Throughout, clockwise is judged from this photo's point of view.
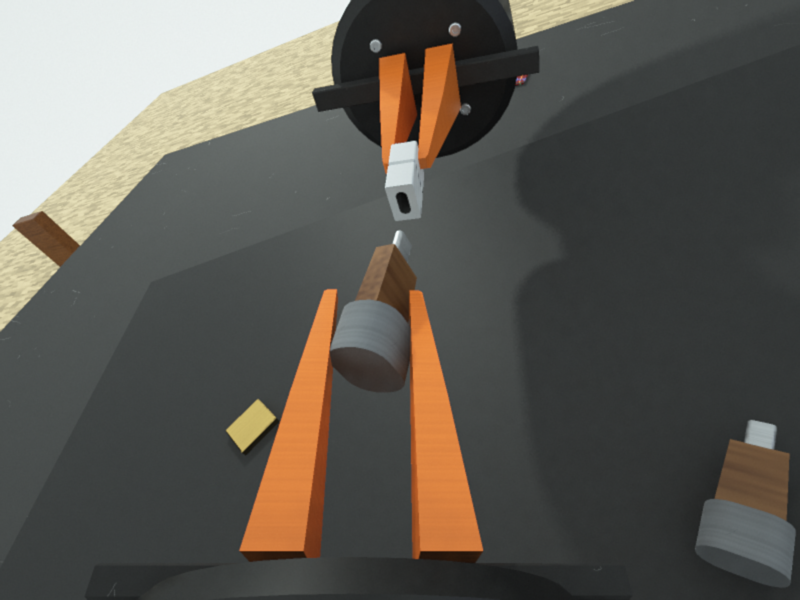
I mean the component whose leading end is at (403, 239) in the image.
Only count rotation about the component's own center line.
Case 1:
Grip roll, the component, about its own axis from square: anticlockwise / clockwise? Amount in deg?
anticlockwise, 28°
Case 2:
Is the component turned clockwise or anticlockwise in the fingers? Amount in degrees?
anticlockwise, 28°
